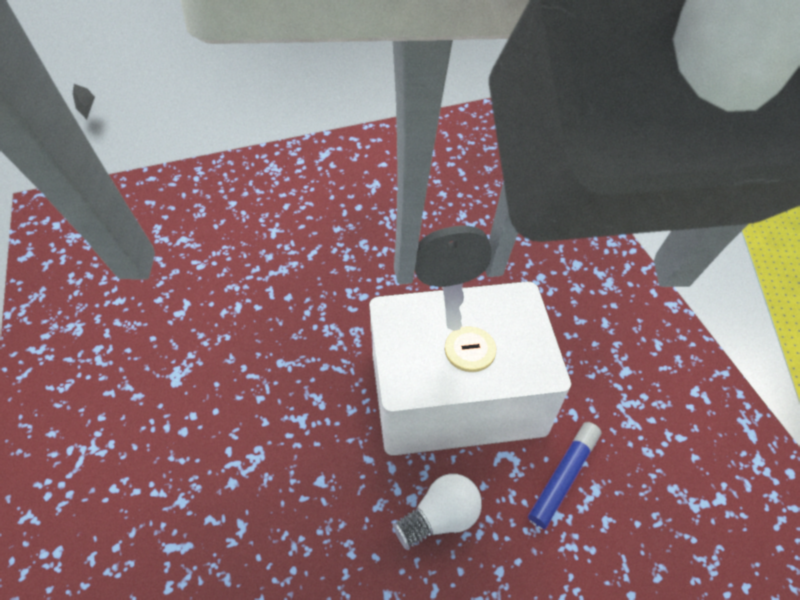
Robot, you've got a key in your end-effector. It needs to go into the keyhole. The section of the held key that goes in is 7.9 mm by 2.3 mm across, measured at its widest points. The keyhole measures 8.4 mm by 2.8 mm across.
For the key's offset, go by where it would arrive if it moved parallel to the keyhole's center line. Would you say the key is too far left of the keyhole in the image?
Yes
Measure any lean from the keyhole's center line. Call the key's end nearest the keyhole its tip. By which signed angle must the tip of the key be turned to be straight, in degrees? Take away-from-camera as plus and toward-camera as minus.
-2°
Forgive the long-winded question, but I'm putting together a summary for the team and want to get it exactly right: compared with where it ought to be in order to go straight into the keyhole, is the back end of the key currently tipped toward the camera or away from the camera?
Toward
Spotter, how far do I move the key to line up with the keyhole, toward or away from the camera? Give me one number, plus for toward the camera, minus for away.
-3.1 mm
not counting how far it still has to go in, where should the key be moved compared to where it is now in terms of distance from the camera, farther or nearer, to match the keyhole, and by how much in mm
farther, 3.1 mm
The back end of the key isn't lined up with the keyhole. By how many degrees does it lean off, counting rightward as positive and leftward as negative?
-6°
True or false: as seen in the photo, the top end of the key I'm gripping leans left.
True
